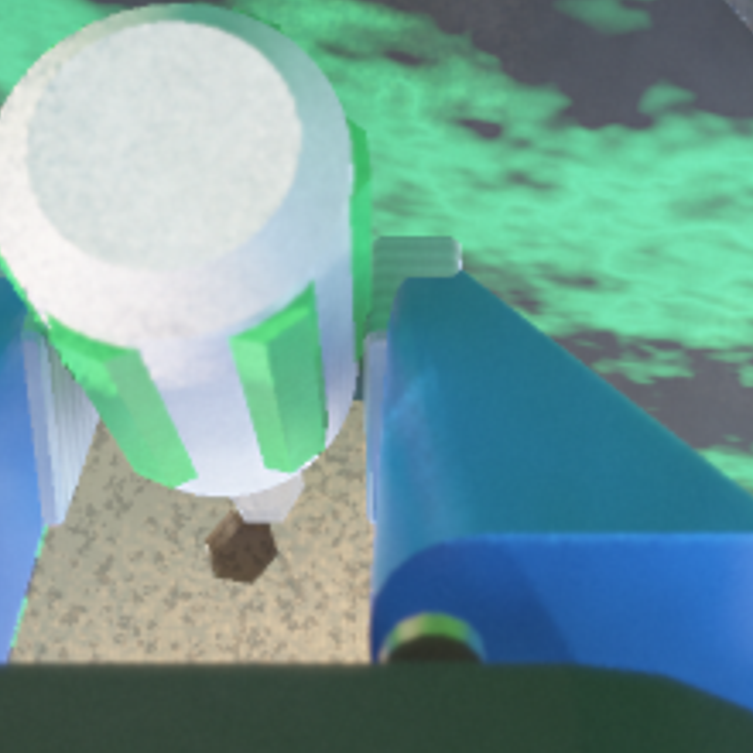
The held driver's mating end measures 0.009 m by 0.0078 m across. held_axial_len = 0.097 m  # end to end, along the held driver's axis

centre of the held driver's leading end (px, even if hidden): (265, 487)
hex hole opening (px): (241, 547)
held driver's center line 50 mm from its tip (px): (229, 365)
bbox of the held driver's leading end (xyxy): [234, 458, 297, 517]
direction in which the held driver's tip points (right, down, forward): [-0.03, 0.46, 0.89]
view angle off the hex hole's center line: 12°
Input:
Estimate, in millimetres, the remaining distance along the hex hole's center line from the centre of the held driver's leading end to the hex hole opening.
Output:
Unclear when looking along the axis: probably 7 to 27 mm. A look from the side would help.
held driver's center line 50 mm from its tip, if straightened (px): (215, 362)
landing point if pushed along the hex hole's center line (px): (273, 506)
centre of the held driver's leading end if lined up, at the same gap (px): (231, 530)
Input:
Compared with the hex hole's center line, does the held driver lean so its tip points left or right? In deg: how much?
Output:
left, 1°
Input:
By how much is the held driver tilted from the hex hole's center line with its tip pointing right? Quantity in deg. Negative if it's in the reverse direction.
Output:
-1
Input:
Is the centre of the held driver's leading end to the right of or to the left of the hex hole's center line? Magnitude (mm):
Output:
right, 3.6 mm
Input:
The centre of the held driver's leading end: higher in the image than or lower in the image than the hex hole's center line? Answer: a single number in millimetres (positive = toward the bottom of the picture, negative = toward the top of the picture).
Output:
-4.8
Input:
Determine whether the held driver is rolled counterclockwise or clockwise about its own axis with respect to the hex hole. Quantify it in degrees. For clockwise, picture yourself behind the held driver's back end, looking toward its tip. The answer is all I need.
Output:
counterclockwise, 10°
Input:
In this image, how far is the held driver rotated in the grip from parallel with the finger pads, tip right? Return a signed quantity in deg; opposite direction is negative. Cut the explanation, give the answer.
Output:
-2
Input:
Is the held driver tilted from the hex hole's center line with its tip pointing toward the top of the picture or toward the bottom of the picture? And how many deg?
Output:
0°
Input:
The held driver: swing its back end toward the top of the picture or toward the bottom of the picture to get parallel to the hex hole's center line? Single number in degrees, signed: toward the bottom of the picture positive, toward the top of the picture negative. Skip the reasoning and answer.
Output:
0
